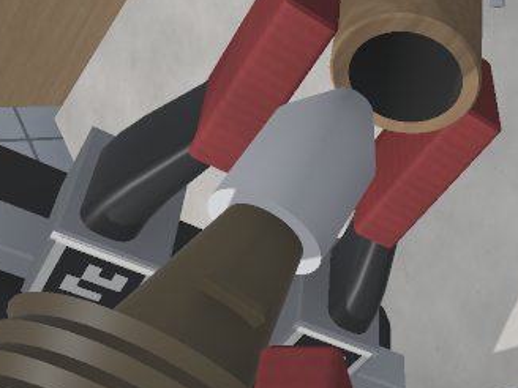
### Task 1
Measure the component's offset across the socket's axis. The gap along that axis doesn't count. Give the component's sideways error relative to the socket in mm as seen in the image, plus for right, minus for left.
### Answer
-6.7 mm
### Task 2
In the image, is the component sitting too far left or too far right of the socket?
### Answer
Left
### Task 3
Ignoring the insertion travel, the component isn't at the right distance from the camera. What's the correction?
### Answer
Bring it closer to the camera.
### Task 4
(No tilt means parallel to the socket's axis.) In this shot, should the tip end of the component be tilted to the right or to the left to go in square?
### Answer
It should be tilted to the left.
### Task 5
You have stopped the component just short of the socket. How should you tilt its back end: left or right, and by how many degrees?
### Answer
Right, 20°
